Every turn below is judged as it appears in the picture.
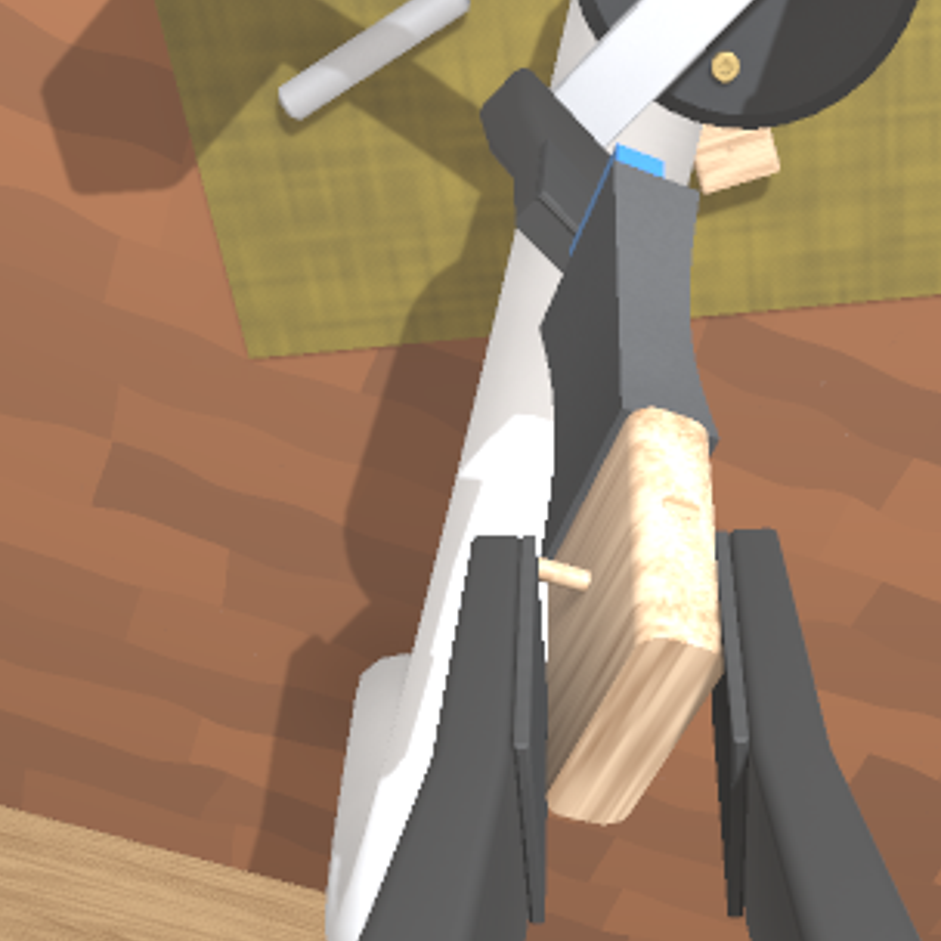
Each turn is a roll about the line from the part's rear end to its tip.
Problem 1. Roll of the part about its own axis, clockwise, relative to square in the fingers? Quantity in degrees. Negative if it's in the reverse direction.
24
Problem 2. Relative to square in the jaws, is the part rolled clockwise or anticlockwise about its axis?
clockwise
